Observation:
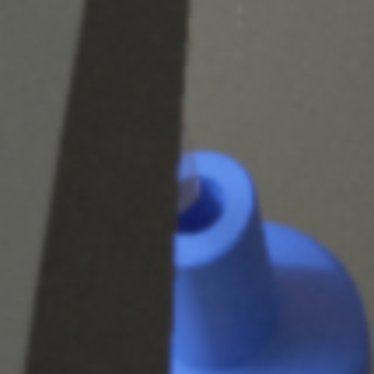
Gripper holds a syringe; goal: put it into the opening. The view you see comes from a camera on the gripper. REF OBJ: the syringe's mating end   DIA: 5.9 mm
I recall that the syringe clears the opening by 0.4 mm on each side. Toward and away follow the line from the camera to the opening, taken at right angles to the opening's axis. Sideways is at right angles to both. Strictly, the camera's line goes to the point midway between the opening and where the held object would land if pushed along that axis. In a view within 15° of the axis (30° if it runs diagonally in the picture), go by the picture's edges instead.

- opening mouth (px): (192, 205)
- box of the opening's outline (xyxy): [159, 175, 226, 235]
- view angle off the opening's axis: 34 deg
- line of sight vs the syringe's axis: 35 deg
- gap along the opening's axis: 7.7 mm
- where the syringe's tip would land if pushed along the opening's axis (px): (186, 235)
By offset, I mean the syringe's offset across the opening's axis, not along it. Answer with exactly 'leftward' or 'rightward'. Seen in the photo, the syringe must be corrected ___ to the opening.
rightward
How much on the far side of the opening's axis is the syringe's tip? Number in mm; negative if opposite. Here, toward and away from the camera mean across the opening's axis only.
-3.0
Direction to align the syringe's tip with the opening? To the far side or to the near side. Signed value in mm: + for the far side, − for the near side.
3.0
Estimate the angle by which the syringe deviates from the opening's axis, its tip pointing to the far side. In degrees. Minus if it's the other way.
0
